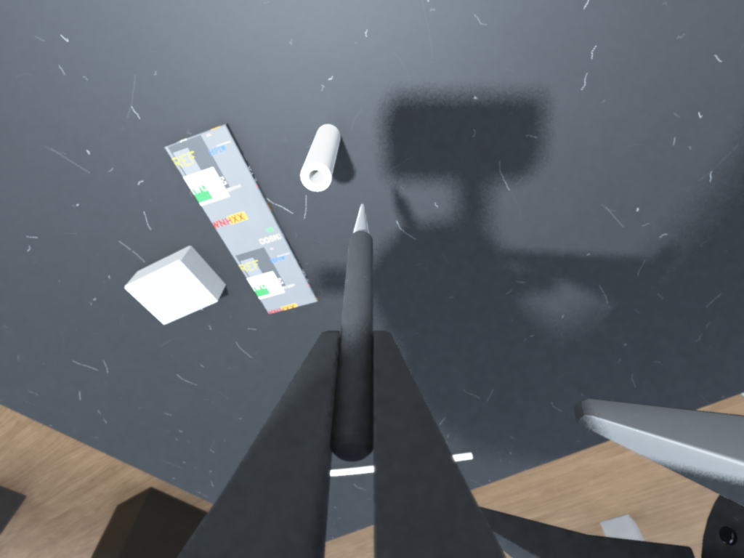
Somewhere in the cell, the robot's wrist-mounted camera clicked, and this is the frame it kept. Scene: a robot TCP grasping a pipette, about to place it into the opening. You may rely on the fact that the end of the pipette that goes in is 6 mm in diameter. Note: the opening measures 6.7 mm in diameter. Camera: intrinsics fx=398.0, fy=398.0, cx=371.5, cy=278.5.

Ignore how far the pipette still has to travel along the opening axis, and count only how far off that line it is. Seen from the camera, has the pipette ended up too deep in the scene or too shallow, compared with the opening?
Too shallow
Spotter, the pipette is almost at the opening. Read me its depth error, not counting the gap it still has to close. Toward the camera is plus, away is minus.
+10 mm
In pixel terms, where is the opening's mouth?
[315, 176]
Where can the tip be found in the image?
[362, 205]
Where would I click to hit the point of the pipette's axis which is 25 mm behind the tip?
[361, 239]
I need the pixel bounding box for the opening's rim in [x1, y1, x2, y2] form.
[308, 169, 323, 183]
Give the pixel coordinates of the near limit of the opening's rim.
[316, 170]
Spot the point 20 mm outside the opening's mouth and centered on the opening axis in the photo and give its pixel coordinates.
[310, 194]
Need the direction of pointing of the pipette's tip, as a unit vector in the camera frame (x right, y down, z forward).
[0.00, -0.58, 0.81]
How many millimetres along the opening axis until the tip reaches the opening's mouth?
41 mm
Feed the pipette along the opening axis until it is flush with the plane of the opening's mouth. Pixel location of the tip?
[364, 165]
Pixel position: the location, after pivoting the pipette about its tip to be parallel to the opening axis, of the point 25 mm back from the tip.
[360, 239]
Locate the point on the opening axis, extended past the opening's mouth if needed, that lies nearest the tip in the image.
[302, 217]
